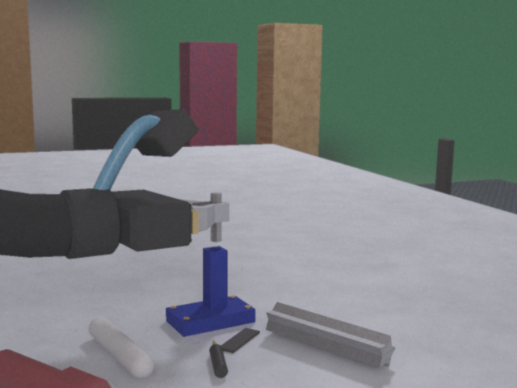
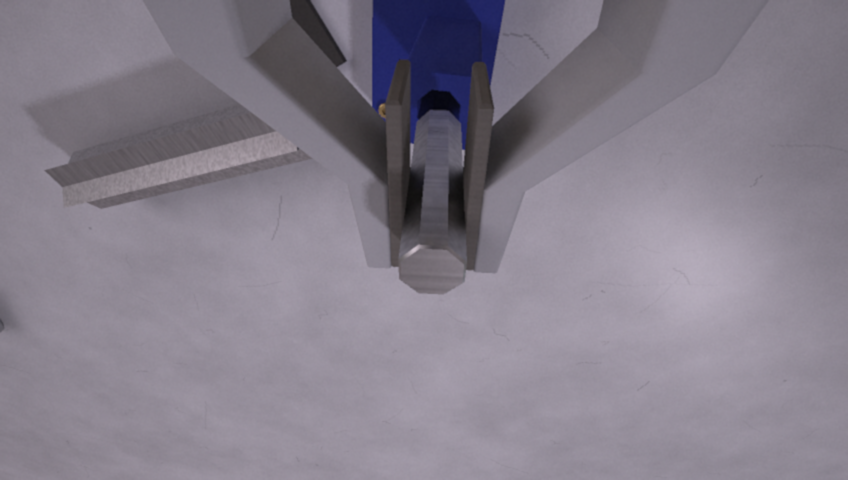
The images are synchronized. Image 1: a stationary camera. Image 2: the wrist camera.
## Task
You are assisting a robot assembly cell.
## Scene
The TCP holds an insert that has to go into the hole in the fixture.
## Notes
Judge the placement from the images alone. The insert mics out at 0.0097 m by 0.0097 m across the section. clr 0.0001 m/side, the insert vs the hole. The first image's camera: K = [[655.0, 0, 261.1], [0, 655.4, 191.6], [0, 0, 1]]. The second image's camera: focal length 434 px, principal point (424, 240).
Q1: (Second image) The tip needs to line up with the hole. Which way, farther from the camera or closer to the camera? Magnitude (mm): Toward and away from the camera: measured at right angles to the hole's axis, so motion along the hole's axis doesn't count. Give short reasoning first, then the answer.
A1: The second image: tip at (438, 130), hole at (438, 111)
The first image: tip at (216, 241), hole at (215, 249)
Let g be the gap along the axis, d the offset away from the second image's camera, and s the offset to the right in the second image
s ≈ 0.7 mm
In the second image it looks 4.0 mm out along the axis: 0.38 g + 0.93 d - 0.01 s = 4.0
In the first image it looks 7.6 mm out along the axis: 0.96 g + 0.1 d + 0.26 s = 7.6
Solving: g = 7.6 mm, d = 1.2 mm
Answer: closer, 1.2 mm

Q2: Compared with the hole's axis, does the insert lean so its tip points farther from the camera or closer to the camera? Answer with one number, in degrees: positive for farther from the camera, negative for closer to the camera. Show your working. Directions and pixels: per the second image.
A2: If it were straight, the insert would be seen about 24° from end-on
It's seen about 26° from end-on
Its rear end leans 26 - 24 = 2° farther from the camera, so its tip points closer to the camera
Answer: -2

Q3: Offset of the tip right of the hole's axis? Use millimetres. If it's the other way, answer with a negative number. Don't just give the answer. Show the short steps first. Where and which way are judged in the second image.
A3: Tip at (438, 130), hole at (438, 111)
Gap along the axis ≈ 7.5 mm
Pushed straight in, it lands at (440, 117)
Its miss has a component of 3.2 px right
Scale that way ≈ 4.25 px/mm
Offset = 3.2 / 4.25 = 0.8 mm
Answer: 0.8

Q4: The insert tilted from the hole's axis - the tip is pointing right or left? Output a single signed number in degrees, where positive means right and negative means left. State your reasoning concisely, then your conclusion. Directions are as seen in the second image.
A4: Tip at (438, 130)
30 mm back along its center line: (434, 210)
If it were straight, that would be at (425, 205)
The difference has a component of 10.2 px right
At about 5.91 px/mm, that's 10.2 / 5.91 = 1.7 mm
Its rear end leans asin(1.7 / 30) = 3° that way, so its tip points left
Answer: -3

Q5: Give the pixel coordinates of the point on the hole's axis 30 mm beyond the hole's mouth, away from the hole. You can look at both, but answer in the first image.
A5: (215, 217)

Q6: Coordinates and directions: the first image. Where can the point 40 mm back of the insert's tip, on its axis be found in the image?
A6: (216, 198)

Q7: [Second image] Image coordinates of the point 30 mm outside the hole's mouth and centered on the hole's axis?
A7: (426, 175)

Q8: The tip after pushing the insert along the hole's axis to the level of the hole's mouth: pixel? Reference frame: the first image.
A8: (216, 248)
